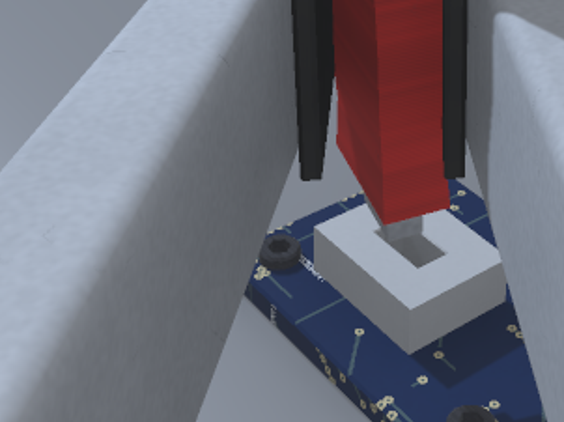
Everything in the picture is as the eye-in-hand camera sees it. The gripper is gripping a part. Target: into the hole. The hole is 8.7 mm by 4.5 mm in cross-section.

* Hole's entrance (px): (410,242)
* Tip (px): (392,217)
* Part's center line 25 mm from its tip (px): (385,24)
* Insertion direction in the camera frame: [-0.06, 0.90, 0.43]
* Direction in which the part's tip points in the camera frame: [-0.01, 0.90, 0.44]
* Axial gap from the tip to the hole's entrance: 11.8 mm
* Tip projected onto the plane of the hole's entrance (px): (390,298)

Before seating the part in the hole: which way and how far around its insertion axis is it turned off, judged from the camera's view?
clockwise 18°

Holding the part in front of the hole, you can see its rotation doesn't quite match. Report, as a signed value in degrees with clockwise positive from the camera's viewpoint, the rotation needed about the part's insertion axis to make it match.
-18 degrees

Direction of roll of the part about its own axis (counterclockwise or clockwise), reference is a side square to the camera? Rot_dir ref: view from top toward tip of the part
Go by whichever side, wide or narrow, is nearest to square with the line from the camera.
Counterclockwise

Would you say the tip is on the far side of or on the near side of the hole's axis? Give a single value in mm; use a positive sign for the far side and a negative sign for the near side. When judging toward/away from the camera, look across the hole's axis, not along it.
-10.6

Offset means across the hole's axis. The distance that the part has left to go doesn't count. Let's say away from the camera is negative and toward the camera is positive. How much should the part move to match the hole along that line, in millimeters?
-10.6 mm
